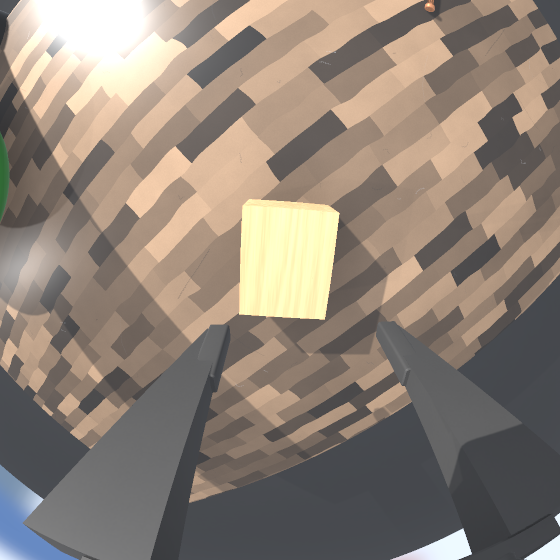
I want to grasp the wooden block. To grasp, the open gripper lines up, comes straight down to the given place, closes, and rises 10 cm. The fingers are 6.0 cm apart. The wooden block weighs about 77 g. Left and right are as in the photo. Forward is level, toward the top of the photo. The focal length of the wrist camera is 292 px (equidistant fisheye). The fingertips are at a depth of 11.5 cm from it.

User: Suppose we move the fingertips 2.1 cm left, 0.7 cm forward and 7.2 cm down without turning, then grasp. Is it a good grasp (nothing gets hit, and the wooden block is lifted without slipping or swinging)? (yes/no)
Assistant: no
